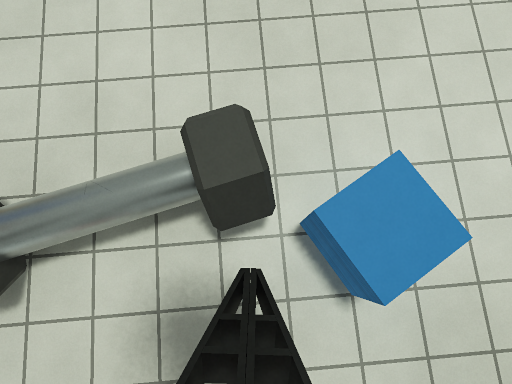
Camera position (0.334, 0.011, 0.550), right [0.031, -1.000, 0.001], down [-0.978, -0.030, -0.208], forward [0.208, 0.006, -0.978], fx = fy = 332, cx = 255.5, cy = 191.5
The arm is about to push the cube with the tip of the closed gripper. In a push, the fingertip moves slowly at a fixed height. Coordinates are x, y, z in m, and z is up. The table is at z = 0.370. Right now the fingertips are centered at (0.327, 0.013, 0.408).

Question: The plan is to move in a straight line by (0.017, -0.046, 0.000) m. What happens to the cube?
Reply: It slides along with almost no turn.
